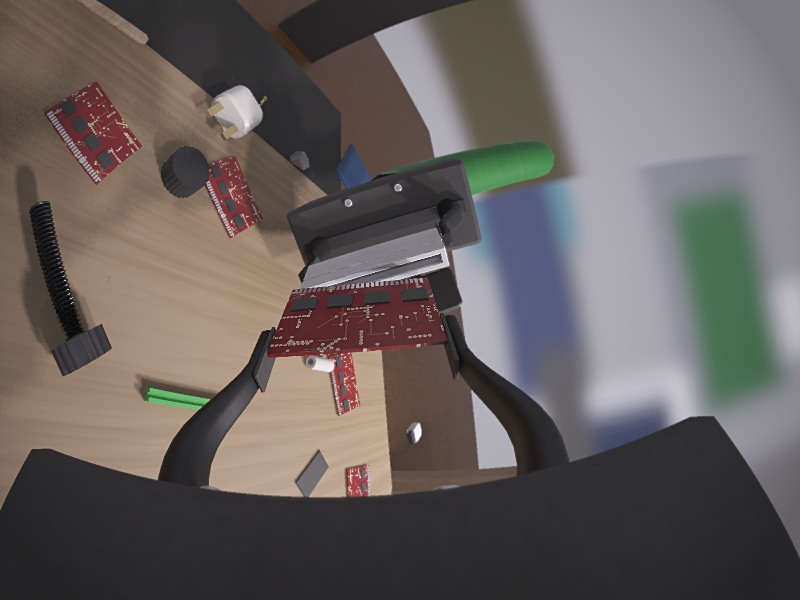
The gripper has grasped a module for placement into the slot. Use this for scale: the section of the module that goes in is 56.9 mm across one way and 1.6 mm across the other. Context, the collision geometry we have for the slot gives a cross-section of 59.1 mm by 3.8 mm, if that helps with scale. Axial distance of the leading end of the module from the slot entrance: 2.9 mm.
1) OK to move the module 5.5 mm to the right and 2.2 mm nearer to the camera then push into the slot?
Not yet. Tilt the module's back end 2° further from the camera, pivoting on its leading end. Roll it 13° anticlockwise, as seen from its back end. Then make that move, and slide it straight in.
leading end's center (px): (359,284)
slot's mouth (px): (372,277)
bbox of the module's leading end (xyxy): [294, 277, 425, 292]
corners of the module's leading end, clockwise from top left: (294,289), (425,277), (425,280), (295,292)
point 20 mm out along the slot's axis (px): (372,304)
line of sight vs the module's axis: 28°
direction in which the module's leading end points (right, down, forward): [-0.07, -0.51, 0.86]
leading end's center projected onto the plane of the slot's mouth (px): (359,281)
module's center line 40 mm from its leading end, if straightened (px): (353,349)
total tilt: 2°
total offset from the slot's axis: 5.9 mm
